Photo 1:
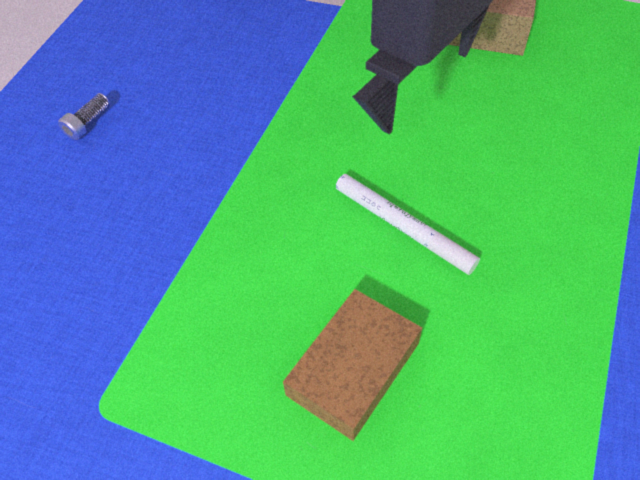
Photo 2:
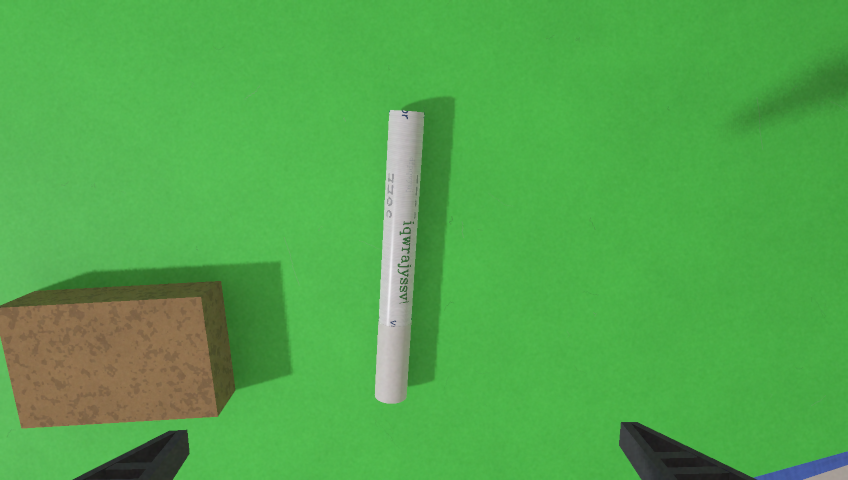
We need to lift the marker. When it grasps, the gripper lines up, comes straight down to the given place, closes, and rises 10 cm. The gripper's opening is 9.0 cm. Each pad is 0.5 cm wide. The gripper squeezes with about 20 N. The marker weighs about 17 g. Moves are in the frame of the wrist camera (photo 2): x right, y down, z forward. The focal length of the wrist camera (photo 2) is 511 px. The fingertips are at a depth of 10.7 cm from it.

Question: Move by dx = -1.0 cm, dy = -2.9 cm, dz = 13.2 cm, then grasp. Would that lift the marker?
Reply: No

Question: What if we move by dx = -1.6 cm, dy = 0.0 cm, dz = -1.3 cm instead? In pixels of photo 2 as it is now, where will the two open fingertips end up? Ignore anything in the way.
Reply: [65, 471] and [561, 461]

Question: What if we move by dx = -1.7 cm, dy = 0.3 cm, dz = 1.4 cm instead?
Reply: [143, 429] and [525, 422]

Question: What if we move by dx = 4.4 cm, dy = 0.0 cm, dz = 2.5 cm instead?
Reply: [406, 402] and [751, 397]

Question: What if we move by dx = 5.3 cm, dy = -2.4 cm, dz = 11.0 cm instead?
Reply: [433, 282] and [644, 280]

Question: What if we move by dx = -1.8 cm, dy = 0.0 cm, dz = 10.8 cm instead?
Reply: [264, 339] and [478, 336]

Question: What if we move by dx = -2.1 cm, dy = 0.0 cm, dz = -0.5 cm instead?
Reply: [71, 451] and [526, 442]
